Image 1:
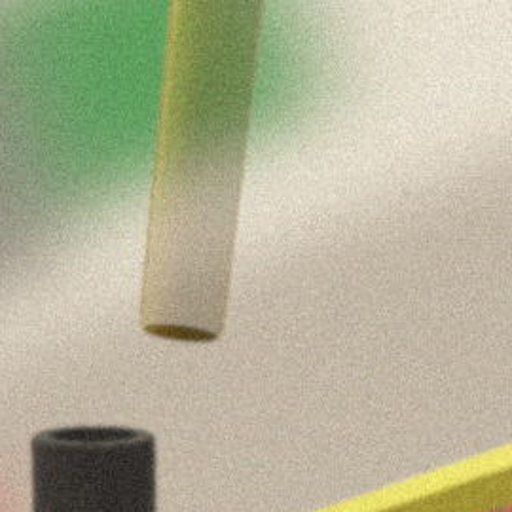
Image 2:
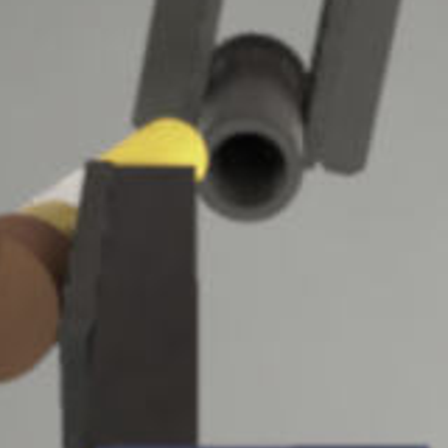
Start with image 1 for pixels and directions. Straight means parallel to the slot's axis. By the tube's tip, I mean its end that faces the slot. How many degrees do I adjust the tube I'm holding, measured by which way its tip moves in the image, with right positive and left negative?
6°
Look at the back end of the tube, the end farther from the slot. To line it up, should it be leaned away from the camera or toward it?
Away
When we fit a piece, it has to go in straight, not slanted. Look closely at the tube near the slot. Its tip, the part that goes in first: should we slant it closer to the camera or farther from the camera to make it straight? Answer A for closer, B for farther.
A
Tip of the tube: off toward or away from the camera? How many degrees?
Away, 7°
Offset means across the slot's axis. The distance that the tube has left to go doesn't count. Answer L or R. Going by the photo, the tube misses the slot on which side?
R
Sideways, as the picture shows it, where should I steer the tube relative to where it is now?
Further left
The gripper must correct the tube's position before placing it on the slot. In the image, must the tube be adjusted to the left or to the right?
To the left
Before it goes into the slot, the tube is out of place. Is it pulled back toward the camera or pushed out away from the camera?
Pulled back
